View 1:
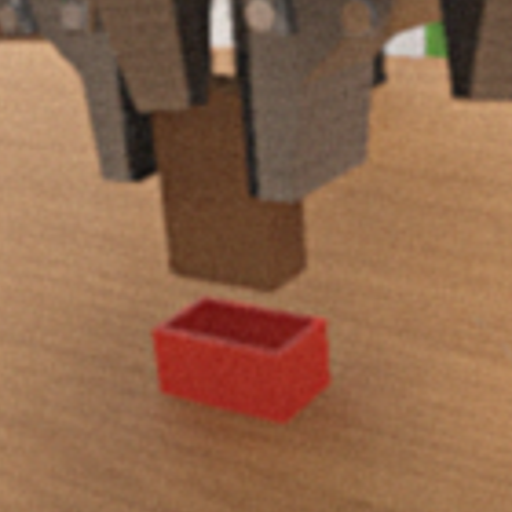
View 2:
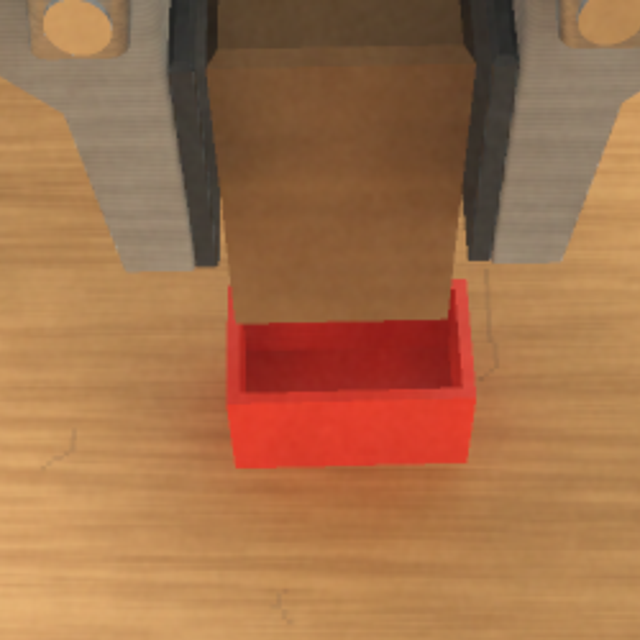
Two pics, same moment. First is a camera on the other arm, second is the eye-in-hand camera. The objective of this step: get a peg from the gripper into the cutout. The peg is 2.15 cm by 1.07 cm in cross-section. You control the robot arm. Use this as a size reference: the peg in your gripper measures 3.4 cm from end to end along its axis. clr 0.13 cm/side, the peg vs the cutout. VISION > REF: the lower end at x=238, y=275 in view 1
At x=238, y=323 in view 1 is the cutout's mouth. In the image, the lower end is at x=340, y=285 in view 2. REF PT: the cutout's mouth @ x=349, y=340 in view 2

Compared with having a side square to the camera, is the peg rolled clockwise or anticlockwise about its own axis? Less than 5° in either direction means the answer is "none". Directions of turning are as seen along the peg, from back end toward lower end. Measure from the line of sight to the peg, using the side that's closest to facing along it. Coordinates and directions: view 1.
Clockwise
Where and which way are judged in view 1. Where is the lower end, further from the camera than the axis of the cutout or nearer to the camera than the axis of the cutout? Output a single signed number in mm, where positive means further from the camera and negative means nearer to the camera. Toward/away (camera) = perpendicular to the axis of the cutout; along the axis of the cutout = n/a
-0.5
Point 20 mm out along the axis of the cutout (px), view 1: x=228, y=216
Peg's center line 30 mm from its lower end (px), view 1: x=223, y=106
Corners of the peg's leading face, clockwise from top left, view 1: x=178, y=276, x=207, y=259, x=299, y=274, x=272, y=293
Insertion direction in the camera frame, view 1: [0.05, 0.89, 0.46]
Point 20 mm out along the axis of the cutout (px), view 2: x=349, y=212
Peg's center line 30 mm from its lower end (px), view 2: x=339, y=52
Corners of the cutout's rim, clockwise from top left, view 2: x=239, y=294, x=455, y=289, x=462, y=387, x=239, y=393
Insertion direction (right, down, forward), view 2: [0.00, 0.43, 0.90]
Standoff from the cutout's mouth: 9.3 mm
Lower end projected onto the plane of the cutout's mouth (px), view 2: x=340, y=340
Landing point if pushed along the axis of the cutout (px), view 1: x=243, y=324
